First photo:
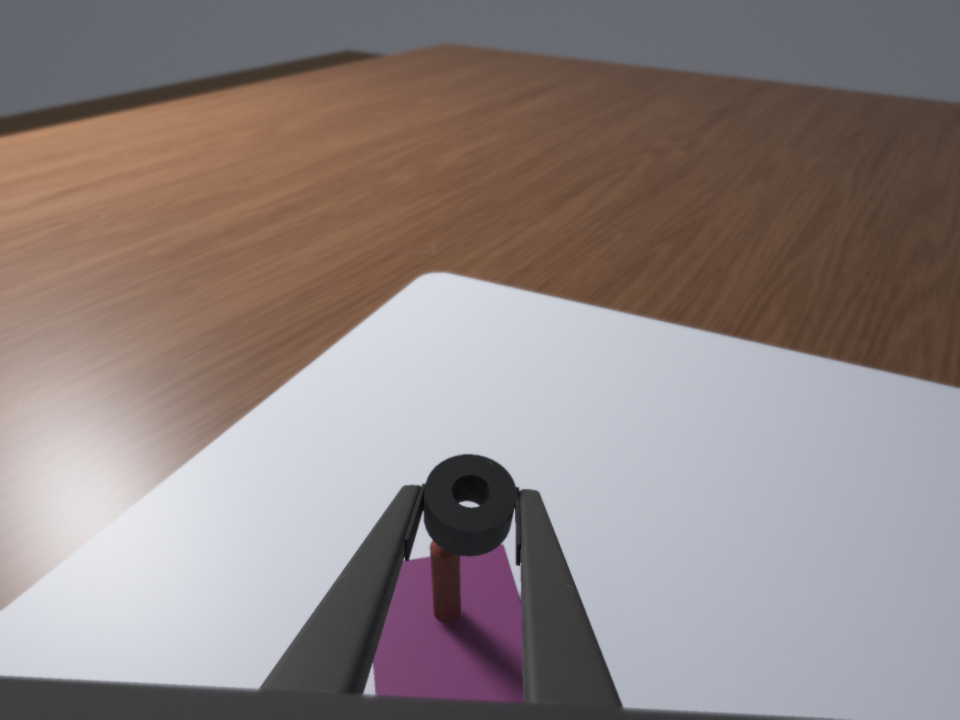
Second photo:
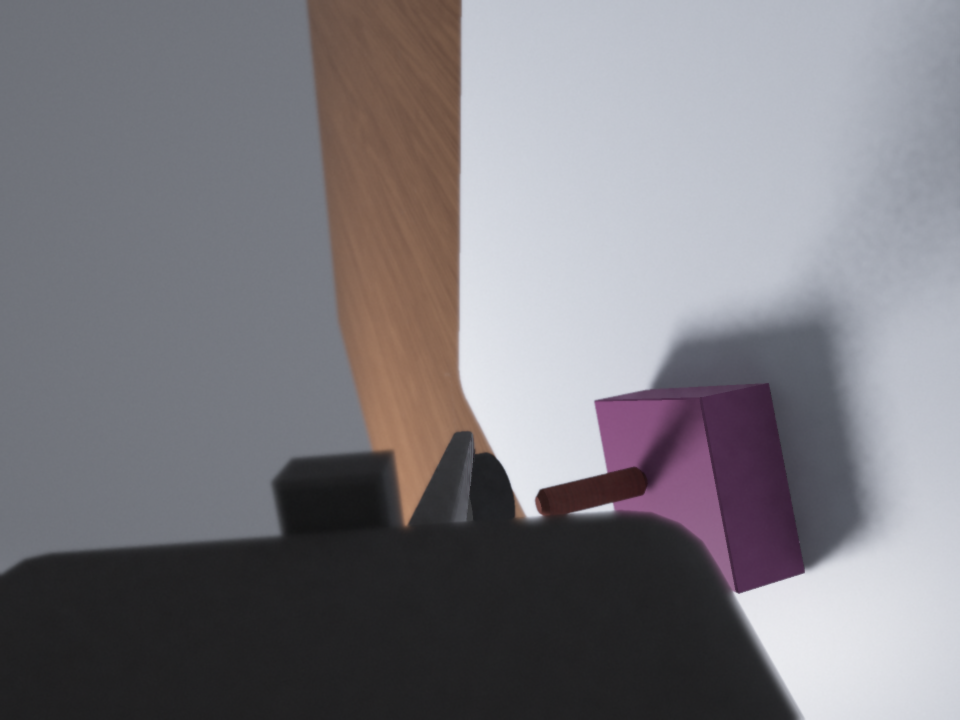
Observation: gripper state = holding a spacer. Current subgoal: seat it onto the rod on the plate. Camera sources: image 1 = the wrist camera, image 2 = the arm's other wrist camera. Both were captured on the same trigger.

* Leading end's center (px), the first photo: [467, 517]
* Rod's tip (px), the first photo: [444, 542]
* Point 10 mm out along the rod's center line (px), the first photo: [443, 514]
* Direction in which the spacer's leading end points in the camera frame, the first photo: [-0.08, 0.72, 0.69]
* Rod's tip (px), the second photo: [538, 505]
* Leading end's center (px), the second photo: [493, 496]
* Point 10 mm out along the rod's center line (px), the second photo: [500, 514]
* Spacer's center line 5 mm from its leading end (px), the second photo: [475, 500]
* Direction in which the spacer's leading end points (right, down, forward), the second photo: [0.89, -0.11, 0.45]
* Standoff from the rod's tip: 12 mm
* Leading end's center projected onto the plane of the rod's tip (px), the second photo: [539, 485]
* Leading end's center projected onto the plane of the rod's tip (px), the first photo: [468, 549]
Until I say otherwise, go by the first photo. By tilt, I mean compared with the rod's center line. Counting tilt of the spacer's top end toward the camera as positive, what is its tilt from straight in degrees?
10°
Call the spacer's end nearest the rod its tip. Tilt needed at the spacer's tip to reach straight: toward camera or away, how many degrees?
Toward, 10°
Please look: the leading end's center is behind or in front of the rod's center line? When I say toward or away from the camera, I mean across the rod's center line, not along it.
In front
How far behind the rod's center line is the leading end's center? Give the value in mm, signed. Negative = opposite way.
-3
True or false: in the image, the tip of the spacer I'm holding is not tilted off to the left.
False
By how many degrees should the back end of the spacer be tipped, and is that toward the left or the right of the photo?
4°, toward the left.
